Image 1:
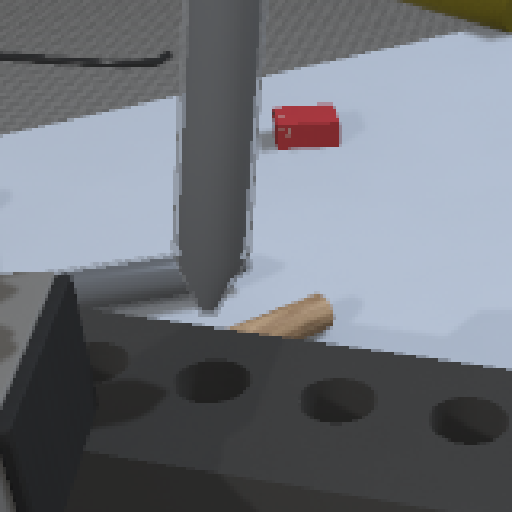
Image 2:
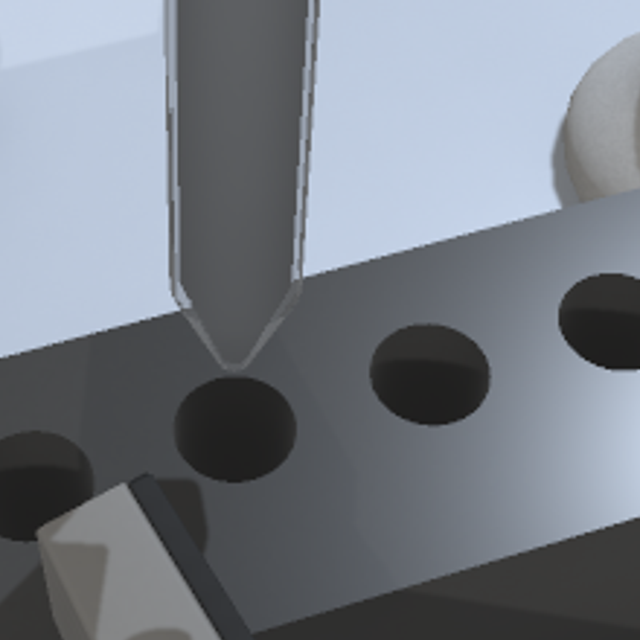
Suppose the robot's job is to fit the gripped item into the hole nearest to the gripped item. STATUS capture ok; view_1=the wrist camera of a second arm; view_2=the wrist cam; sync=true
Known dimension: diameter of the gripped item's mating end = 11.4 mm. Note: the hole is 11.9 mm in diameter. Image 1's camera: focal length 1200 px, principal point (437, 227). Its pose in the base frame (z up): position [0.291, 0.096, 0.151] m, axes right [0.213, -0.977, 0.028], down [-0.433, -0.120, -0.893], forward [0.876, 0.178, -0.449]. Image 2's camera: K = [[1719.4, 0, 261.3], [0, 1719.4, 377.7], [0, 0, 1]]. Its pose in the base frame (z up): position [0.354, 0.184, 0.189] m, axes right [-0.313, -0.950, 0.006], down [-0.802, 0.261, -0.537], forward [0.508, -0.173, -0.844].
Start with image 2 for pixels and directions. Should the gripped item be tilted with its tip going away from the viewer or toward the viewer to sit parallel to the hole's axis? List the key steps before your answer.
Tip at (233, 359)
30 mm back along its center line: (239, 103)
If it were straight, that would be at (230, 142)
The difference has a component of 41.7 px away from the viewer
At about 10.03 px/mm, that's 41.7 / 10.03 = 4.2 mm
Its rear end leans asin(4.2 / 30) = 8° that way, so its tip points toward the viewer
Final answer: Away
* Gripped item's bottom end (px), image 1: (207, 313)
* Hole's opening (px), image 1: (212, 381)
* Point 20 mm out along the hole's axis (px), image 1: (204, 266)
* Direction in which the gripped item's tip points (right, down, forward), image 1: [-0.12, 0.93, 0.35]
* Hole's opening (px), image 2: (234, 428)
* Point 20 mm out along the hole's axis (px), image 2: (233, 309)
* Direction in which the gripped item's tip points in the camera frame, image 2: [-0.03, 0.65, 0.76]
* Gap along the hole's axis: 12.1 mm
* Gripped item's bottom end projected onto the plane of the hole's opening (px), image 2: (234, 428)
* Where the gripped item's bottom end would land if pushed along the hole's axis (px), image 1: (212, 380)
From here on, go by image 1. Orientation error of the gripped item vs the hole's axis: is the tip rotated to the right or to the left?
Left
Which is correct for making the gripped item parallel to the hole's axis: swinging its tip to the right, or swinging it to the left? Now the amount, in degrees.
6 deg right
